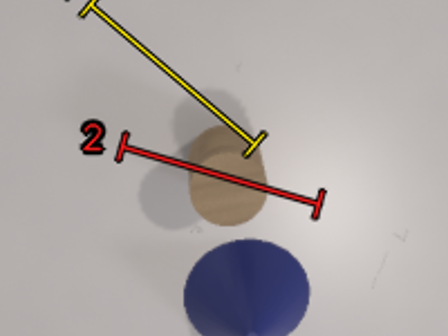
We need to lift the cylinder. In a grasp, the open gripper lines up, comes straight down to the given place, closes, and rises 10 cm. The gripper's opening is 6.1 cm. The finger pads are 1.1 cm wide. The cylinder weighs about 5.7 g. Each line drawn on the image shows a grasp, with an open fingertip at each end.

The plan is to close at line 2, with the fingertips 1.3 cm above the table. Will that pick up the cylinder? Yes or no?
Yes
